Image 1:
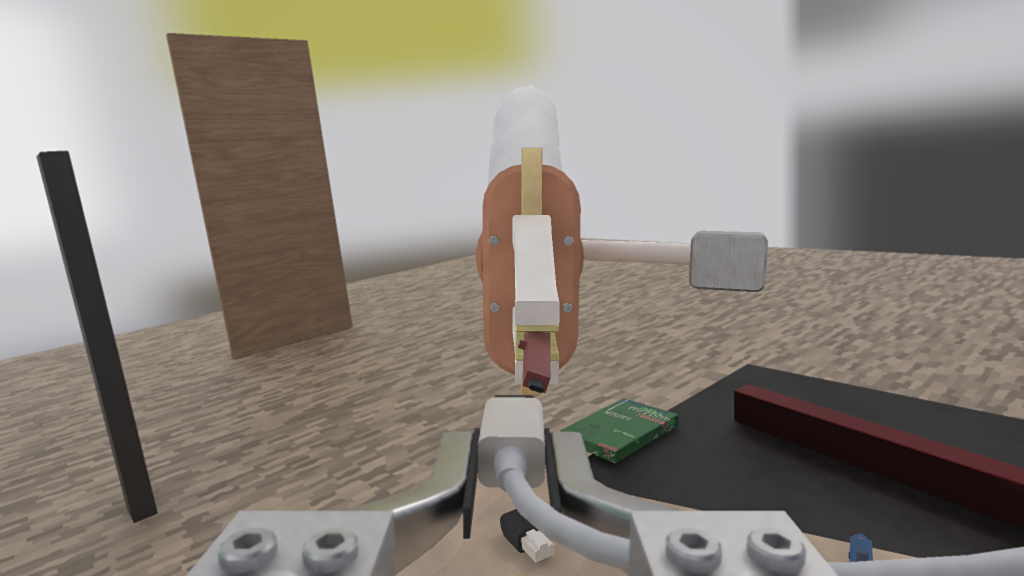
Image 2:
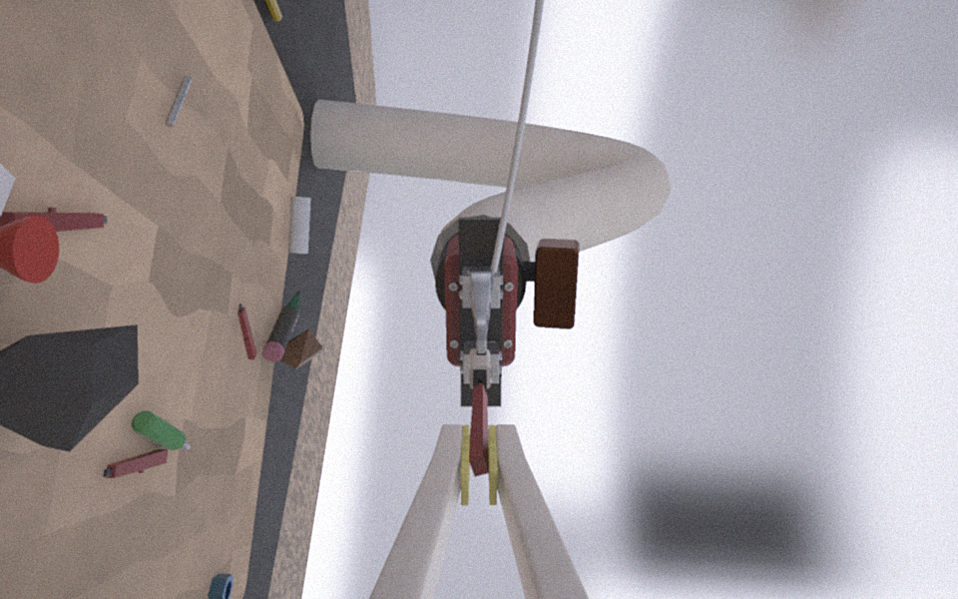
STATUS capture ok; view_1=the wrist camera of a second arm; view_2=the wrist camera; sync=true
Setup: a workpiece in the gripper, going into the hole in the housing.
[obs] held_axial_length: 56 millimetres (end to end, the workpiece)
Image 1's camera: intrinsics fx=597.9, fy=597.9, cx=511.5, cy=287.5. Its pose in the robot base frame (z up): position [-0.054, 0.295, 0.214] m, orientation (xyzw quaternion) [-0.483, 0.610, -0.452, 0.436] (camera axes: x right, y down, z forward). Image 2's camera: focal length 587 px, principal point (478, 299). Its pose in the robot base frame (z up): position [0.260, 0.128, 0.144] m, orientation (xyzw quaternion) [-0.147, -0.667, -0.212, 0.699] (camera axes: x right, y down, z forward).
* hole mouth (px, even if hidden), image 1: (514, 408)
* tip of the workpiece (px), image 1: (536, 388)
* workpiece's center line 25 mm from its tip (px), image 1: (536, 357)
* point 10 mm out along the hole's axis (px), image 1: (515, 391)
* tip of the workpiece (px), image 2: (480, 386)
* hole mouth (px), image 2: (480, 383)
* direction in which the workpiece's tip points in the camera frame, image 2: [0.01, -0.31, 0.95]
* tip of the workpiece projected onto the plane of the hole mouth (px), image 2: (480, 373)
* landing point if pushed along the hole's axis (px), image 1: (537, 407)
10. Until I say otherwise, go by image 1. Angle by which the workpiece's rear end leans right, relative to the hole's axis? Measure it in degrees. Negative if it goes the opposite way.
1
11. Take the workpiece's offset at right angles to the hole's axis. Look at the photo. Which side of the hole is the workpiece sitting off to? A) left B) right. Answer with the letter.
B
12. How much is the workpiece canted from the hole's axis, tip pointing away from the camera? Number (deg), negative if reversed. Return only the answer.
-1
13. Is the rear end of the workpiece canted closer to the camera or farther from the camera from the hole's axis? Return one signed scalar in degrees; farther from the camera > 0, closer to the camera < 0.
1
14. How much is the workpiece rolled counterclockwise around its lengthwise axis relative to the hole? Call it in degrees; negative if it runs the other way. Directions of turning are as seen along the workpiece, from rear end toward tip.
18
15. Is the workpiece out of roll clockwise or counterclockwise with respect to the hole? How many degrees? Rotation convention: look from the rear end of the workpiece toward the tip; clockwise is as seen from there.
18 deg counterclockwise
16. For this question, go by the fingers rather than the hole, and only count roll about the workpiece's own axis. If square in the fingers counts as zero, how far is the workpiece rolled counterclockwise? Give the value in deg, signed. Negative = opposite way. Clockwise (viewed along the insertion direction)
18
